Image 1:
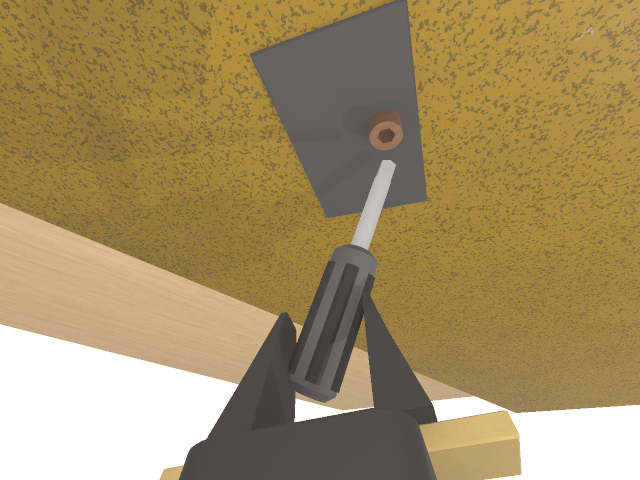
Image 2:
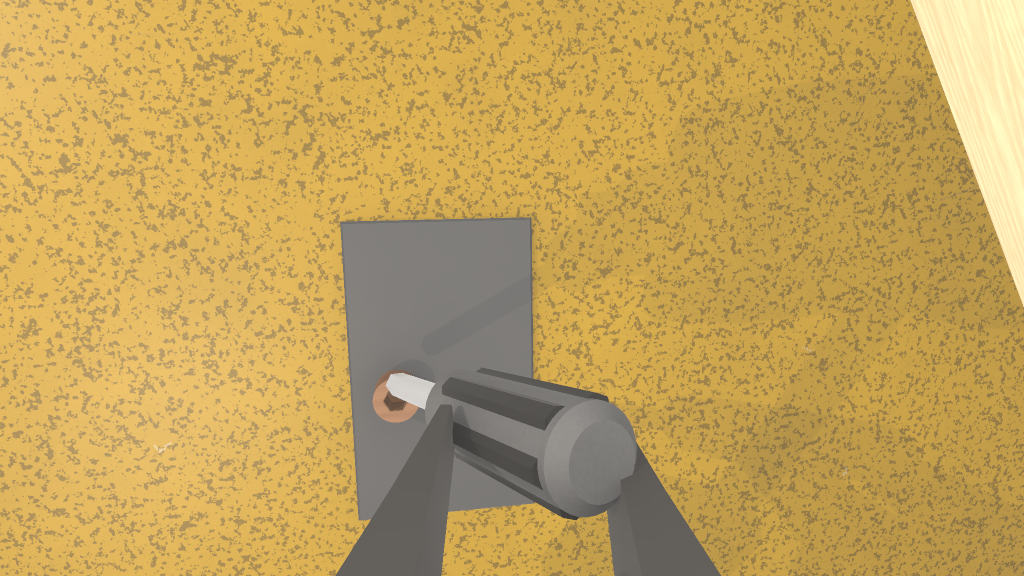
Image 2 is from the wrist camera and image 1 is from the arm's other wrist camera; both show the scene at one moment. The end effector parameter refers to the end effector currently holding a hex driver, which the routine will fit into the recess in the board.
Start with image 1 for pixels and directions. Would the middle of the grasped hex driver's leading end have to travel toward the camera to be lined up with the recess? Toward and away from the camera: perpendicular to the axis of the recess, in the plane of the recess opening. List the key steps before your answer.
Image 1: tip at (388,163), recess at (386,136)
Image 2: tip at (396,383), recess at (396,400)
Let g be the gap along the axis, d the offset away from image 1's camera, and s the offset to the right in image 1
s ≈ -0.1 mm
In image 1 it looks 13.1 mm out along the axis: 0.57 g + 0.82 d = 13.1
In image 2 it looks -5.6 mm out along the axis: 0.33 g - 0.94 d + 0.06 s = -5.6
Solving: g = 9.6 mm, d = 9.3 mm
So: yes
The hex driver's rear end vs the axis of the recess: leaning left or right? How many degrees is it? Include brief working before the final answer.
Tip at (388,163)
50 mm back along its center line: (357,252)
If it were straight, that would be at (396,244)
The difference has a component of 40.8 px left
At about 2.41 px/mm, that's 40.8 / 2.41 = 16.9 mm
Its rear end leans asin(16.9 / 50) = 20° that way, so its tip points right
So: left, 20°
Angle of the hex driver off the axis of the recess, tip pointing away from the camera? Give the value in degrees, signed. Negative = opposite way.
-11
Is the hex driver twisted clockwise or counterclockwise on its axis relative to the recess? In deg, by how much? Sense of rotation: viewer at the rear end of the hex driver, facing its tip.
0°
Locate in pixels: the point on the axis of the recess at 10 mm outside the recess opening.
(387,149)
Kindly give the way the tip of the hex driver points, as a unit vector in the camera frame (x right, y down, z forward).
[0.35, -0.87, 0.35]
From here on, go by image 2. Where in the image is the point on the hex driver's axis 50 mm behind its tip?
(458,407)
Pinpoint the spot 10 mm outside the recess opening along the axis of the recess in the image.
(395,410)
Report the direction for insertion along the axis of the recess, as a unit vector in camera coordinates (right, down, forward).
[-0.16, -0.15, 0.98]
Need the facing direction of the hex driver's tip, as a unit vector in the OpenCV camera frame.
[-0.49, 0.02, 0.87]
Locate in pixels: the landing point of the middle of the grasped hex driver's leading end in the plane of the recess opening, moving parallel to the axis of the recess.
(397,375)
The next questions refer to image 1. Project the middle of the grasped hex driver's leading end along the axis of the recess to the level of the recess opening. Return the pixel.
(387,151)
